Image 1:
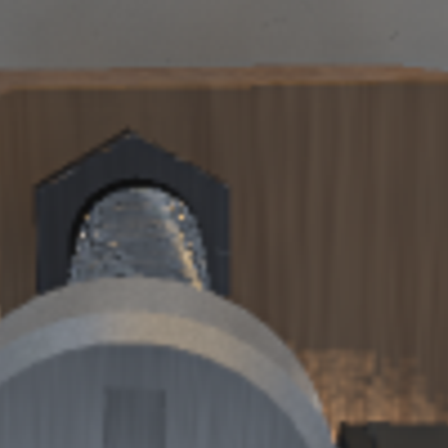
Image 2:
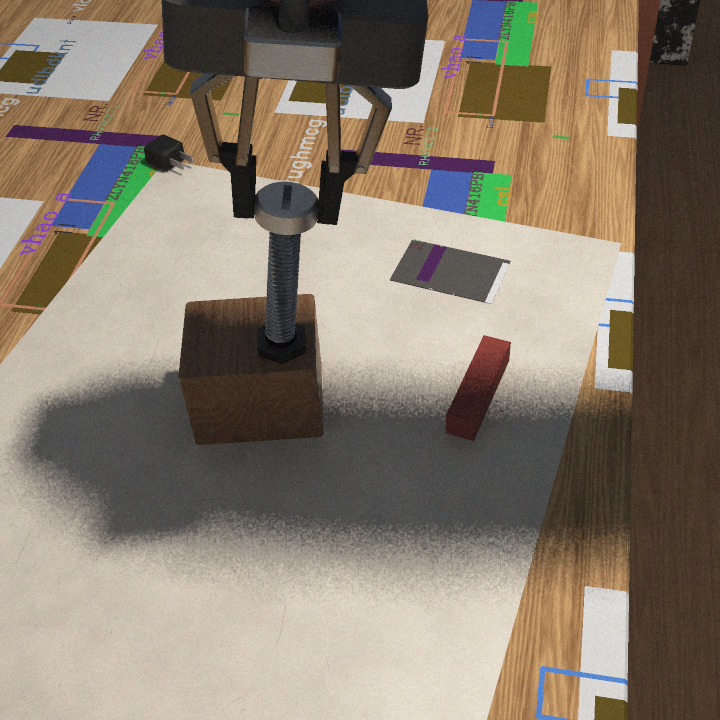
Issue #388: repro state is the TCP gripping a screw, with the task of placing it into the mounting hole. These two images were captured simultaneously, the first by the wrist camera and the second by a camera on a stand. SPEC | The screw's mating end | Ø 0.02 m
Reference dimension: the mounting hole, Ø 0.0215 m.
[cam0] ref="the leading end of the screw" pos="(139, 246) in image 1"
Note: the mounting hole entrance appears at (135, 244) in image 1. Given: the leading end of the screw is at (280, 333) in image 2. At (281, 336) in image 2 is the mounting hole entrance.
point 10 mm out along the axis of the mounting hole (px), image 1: (143, 254)
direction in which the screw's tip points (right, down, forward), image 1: [0.00, -0.24, 0.97]
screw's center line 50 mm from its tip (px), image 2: (283, 274)
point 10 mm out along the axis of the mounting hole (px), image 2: (279, 325)
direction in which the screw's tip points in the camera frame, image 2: [-0.09, 0.74, 0.67]
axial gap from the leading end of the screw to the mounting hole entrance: 2.6 mm
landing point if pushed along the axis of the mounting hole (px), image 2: (280, 336)
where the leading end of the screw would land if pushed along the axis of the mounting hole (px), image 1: (137, 243)
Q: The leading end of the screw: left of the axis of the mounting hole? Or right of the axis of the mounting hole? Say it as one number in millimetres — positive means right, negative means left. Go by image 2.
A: -0.4
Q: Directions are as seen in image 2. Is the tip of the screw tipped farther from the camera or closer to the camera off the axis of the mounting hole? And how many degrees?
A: closer, 3°
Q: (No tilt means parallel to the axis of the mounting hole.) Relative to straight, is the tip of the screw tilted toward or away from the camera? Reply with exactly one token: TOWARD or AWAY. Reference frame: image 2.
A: TOWARD
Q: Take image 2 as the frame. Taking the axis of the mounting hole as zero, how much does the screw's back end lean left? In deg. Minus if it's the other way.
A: -8
